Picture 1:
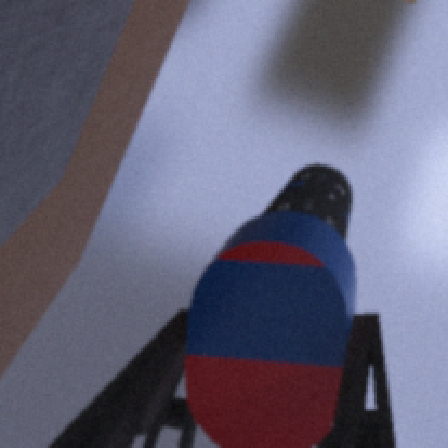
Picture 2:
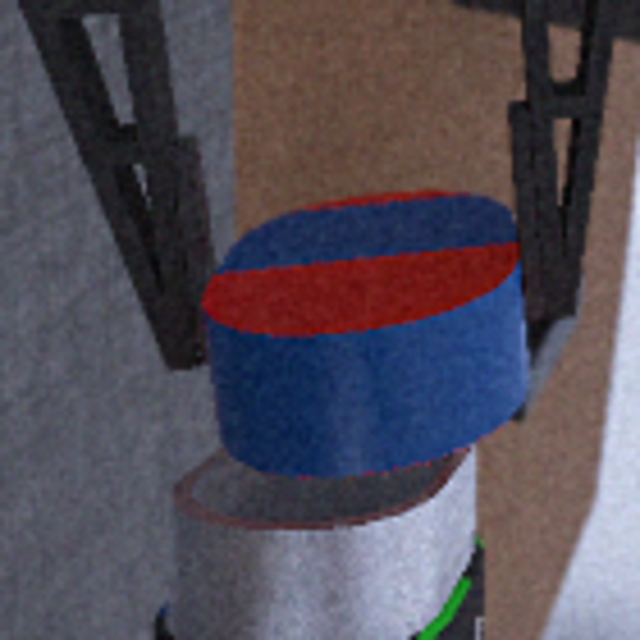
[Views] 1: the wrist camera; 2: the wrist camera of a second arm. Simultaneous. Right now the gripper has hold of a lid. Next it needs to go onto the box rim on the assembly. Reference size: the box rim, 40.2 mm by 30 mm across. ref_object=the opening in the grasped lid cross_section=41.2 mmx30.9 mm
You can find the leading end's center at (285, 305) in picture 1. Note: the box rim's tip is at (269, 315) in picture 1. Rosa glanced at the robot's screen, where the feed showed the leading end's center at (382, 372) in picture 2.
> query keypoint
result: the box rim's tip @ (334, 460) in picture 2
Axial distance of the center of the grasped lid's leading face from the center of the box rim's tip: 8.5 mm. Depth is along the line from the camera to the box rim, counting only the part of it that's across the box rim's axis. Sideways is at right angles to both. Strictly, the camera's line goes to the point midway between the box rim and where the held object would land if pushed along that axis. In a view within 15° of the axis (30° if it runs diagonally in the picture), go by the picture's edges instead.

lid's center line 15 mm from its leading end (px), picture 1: (266, 347)
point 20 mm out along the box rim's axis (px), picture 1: (253, 353)
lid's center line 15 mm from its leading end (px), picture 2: (370, 256)
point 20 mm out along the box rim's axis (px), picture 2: (338, 287)
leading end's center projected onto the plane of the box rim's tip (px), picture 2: (380, 443)
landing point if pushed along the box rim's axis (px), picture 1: (290, 292)
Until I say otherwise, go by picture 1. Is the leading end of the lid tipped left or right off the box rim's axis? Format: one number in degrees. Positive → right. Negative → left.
1.4
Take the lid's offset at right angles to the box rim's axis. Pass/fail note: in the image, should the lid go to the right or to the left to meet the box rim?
To the left
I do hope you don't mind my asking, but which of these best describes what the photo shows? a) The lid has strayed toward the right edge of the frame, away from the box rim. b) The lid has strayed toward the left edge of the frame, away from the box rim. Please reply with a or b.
a
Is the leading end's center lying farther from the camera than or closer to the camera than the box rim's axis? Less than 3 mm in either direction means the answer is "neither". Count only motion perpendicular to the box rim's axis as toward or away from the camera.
closer
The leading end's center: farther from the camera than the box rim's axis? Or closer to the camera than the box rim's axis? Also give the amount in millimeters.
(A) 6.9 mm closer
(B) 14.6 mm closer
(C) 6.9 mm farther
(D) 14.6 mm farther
A
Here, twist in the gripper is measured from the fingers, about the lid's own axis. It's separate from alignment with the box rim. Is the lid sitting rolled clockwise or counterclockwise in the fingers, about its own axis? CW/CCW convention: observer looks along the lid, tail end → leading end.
clockwise
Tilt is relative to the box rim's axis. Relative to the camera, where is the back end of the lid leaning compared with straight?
Away from the camera
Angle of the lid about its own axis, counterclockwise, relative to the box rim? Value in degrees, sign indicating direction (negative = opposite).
13.5
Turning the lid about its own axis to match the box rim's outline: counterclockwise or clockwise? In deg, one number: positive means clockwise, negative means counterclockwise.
13.5
